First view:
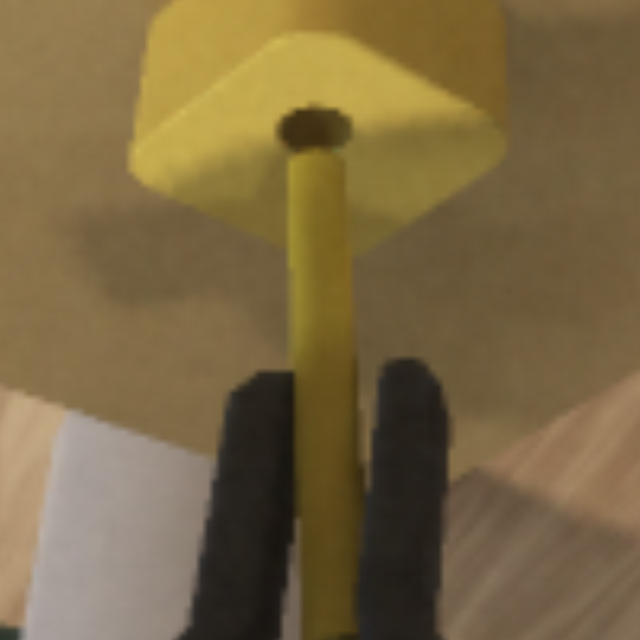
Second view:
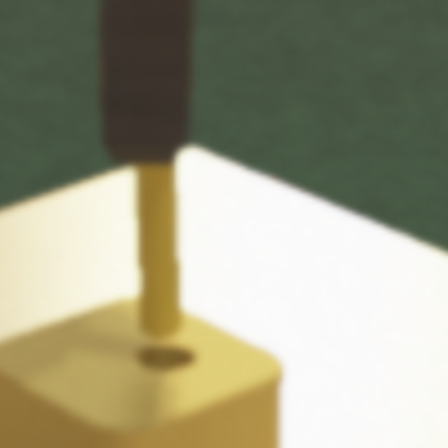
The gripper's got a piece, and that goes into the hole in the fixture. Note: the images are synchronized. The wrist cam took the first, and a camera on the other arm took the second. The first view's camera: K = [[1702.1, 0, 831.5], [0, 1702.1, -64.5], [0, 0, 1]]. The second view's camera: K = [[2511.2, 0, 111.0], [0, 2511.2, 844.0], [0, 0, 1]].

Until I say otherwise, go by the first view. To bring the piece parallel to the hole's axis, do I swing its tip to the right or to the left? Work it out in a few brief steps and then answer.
Tip at [315, 161]
30 mm back along its center line: [332, 530]
If it were straight, that would be at [295, 530]
The difference has a component of 37.2 px to the right
At about 16.08 px/mm, that's 37.2 / 16.08 = 2.3 mm
Its tail end leans asin(2.3 / 30) = 4° that way, so its tip points to the left
Answer: Right
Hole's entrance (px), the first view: [316, 131]
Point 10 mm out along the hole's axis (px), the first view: [310, 238]
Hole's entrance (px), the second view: [166, 356]
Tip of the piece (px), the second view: [161, 331]
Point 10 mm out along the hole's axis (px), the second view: [165, 256]
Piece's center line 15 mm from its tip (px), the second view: [155, 182]
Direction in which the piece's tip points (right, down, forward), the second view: [0.05, 0.76, 0.65]
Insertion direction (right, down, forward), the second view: [0.02, 0.80, 0.59]
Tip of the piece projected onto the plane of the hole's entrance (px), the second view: [161, 357]
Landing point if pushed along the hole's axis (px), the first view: [317, 134]
